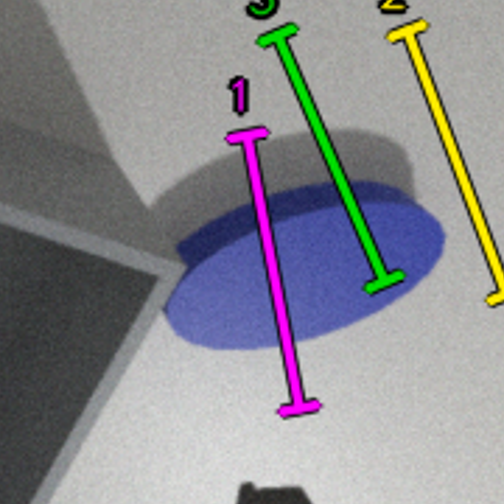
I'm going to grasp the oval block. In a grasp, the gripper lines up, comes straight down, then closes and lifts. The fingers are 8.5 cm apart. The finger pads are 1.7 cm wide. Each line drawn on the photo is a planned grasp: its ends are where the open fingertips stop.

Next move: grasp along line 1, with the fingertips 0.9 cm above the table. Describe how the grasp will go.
It's held firmly, and lifts cleanly.
